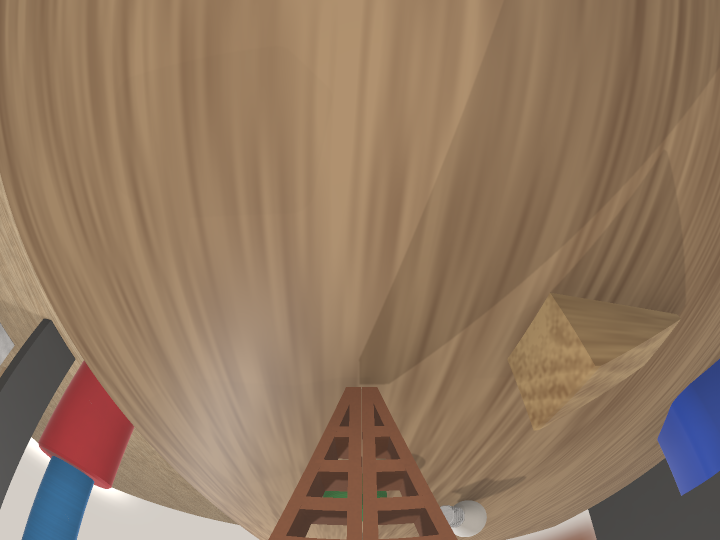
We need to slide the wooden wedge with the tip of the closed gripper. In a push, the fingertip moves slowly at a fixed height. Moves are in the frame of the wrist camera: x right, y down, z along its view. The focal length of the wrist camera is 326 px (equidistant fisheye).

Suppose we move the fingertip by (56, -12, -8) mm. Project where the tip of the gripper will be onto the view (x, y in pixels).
(534, 361)

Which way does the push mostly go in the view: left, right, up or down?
right

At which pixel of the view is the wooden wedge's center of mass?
(602, 353)

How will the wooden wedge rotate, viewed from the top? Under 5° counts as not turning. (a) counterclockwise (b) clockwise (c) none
c

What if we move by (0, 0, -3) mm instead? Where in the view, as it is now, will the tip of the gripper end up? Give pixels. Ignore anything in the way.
(361, 402)

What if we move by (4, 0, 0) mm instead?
(372, 398)
